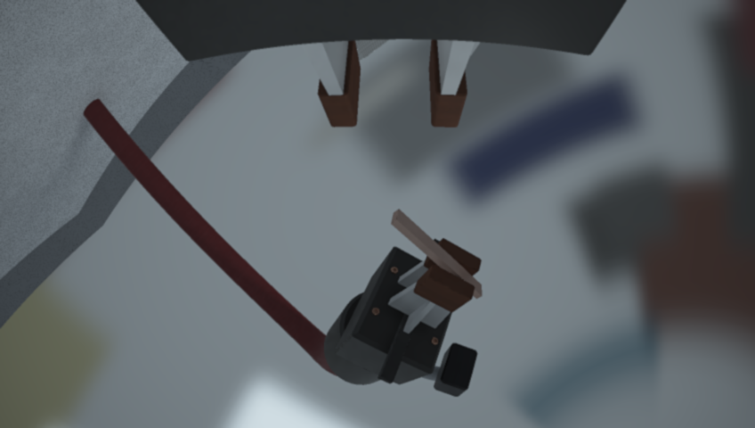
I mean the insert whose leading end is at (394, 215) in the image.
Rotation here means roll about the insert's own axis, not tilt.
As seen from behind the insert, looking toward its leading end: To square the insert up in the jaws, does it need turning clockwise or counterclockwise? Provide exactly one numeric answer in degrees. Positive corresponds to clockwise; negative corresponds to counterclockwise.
-14
